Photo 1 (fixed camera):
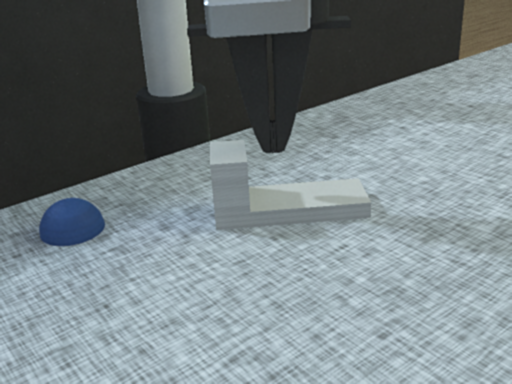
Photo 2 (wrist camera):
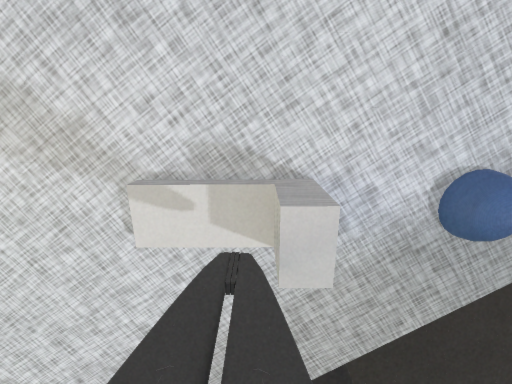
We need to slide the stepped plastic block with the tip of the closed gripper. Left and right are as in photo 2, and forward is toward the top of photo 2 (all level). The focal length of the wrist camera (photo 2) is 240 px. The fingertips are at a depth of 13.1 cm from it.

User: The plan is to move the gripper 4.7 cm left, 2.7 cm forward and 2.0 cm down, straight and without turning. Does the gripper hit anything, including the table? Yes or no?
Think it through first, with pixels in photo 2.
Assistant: Path of the gripper's tip: (235, 256) to (158, 198)
Height above the table: 5.2 cm to 3.2 cm
Nothing is in the way.
Answer: No
